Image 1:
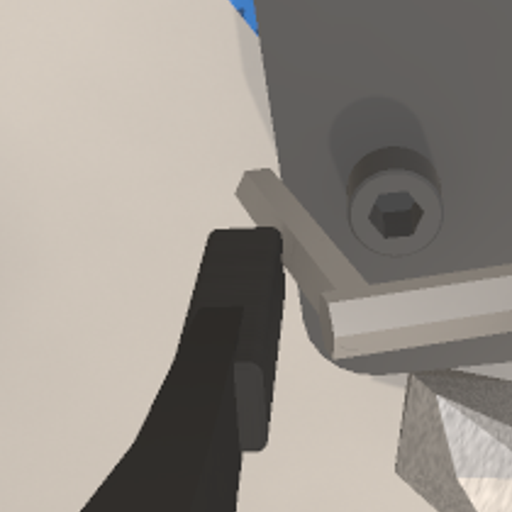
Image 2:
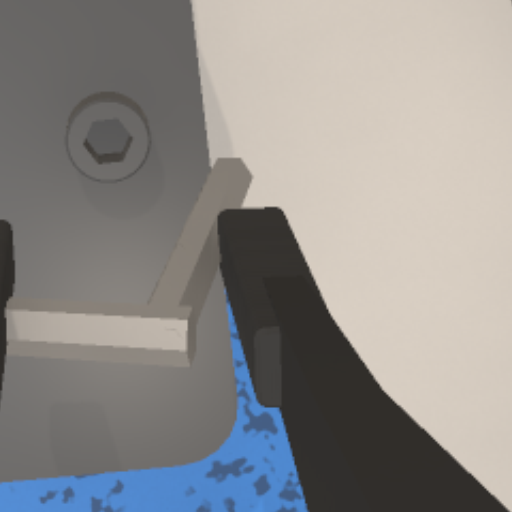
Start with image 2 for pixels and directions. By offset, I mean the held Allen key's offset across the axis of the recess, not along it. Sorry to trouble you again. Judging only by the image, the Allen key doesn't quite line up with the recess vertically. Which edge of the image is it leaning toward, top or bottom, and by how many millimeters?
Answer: Bottom, 4 mm

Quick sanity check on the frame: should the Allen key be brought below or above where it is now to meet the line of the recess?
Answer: Above

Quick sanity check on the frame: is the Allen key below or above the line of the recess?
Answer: Below

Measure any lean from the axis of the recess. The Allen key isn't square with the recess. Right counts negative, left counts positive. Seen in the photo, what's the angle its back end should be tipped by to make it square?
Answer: -14°

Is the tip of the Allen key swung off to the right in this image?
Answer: Yes.

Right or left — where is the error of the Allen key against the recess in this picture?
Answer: Right

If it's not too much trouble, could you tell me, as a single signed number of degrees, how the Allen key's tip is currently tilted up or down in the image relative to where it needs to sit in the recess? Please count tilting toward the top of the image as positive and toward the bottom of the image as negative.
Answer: +10°
